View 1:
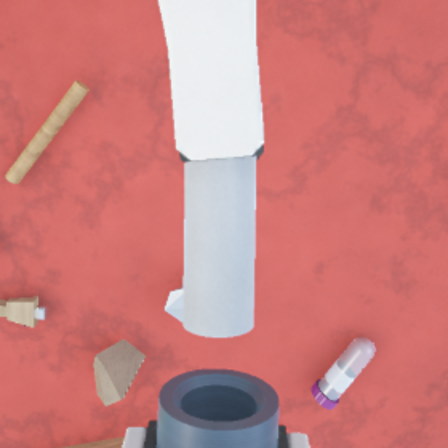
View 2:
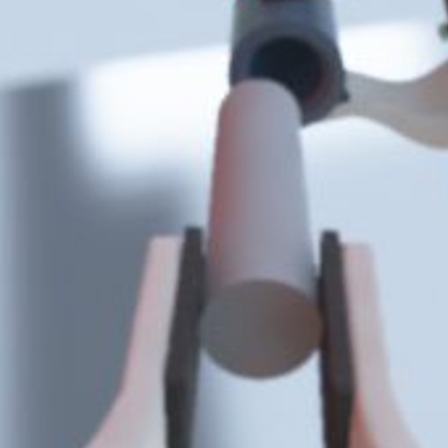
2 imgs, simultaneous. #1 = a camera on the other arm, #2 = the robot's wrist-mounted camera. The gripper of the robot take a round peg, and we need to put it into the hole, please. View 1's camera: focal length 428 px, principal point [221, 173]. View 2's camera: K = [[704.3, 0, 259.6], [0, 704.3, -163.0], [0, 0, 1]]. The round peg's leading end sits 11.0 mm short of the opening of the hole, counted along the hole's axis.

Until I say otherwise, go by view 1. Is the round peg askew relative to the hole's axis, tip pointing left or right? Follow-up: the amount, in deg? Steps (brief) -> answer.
Tip at [218, 323]
20 mm back along its center line: [219, 217]
If it were straight, that would be at [223, 217]
The difference has a component of 3.1 px left
At about 5.29 px/mm, that's 3.1 / 5.29 = 0.6 mm
Its back end leans asin(0.6 / 20) = 2° that way, so its tip points right
Answer: right, 2°
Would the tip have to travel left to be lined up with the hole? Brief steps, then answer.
Tip at [218, 323], hole at [219, 395]
Gap along the axis ≈ 11.0 mm
Pushed straight in, it lands at [215, 381]
Its miss has a component of 4.1 px left
Scale that way ≈ 5.46 px/mm
Offset = 4.1 / 5.46 = 0.8 mm
Answer: no
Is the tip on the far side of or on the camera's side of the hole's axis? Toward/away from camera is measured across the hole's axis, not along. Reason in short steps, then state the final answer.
View 1: tip at [218, 323], hole at [219, 395]
View 2: tip at [257, 117], hole at [286, 76]
Let g be the gap along the axis, d the offset away from view 1's camera, and s the offset to the right in view 1
s ≈ -0.8 mm
In view 1 it looks 12.0 mm out along the axis: 0.89 g + 0.45 d = 12.0
In view 2 it looks -5.0 mm across the axis (right is positive): -1.0 d + 0.04 s = -5.0
Solving: g = 11.0 mm, d = 5.0 mm
Answer: far side
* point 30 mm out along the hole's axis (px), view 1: [226, 225]
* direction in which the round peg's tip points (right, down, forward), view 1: [-0.02, 1.00, 0.01]
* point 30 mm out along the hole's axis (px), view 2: [292, 194]
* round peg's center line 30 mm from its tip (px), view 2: [259, 270]
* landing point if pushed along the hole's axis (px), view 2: [258, 80]
